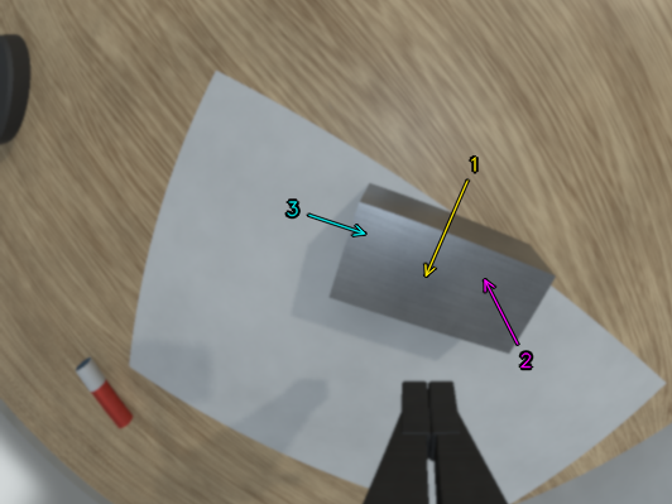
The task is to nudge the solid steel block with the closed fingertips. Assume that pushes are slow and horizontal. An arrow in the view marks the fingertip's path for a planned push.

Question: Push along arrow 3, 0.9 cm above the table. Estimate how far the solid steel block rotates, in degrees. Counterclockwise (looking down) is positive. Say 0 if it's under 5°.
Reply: 0

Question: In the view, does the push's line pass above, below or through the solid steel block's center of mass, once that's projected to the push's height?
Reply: Through it

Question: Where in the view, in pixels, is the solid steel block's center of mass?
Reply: (440, 267)

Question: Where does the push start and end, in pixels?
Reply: From (308, 215) to (364, 233)
